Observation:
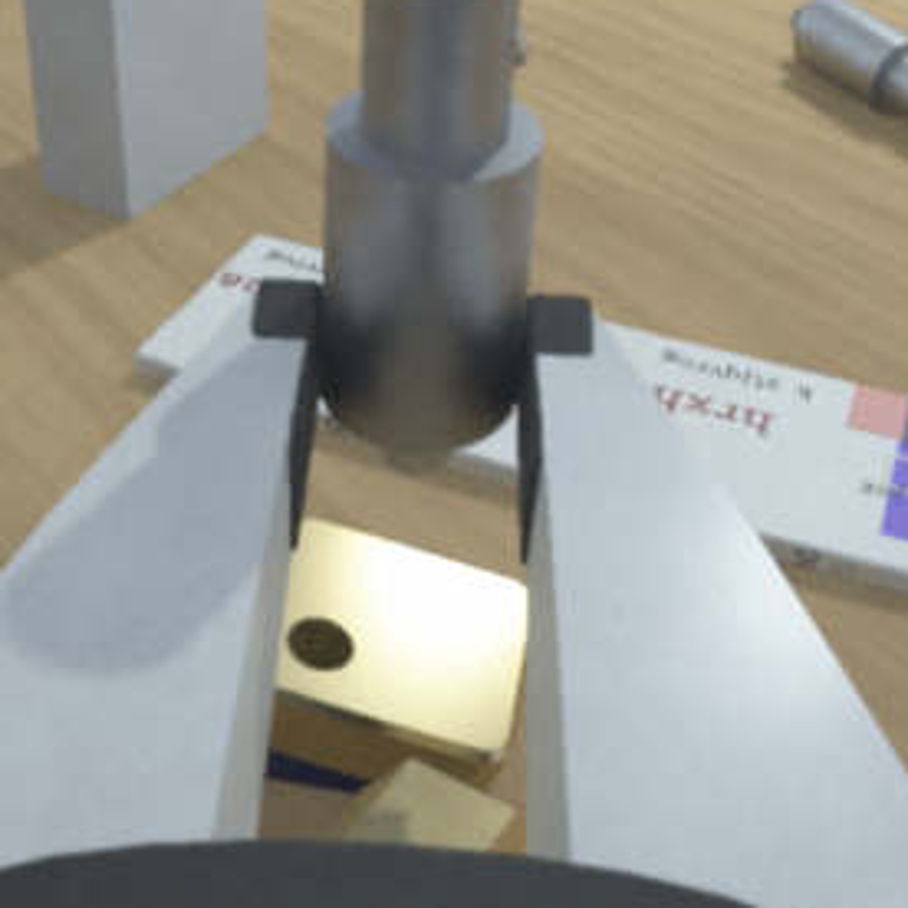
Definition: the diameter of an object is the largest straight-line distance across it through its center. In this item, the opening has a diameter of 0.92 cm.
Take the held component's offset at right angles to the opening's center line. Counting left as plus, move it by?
3.0 mm
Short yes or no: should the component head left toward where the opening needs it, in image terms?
Yes
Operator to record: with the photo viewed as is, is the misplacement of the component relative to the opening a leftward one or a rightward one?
Rightward
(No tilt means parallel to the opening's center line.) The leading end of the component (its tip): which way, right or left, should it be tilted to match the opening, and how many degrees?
Left, 12°
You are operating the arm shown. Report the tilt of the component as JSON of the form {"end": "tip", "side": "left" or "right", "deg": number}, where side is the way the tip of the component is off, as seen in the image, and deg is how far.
{"end": "tip", "side": "right", "deg": 12}
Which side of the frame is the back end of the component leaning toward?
Left
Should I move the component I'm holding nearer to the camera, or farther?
I should move it nearer.
